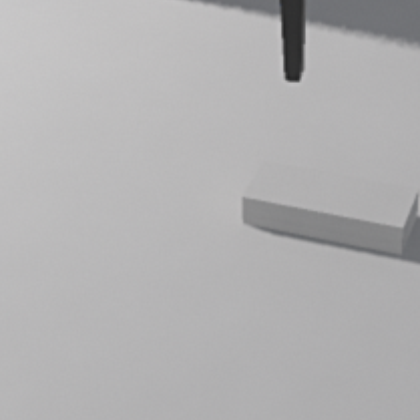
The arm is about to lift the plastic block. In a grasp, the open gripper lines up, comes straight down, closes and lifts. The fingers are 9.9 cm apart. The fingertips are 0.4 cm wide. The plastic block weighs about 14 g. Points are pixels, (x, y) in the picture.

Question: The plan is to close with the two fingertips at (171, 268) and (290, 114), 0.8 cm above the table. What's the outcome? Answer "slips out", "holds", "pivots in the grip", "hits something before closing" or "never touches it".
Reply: never touches it
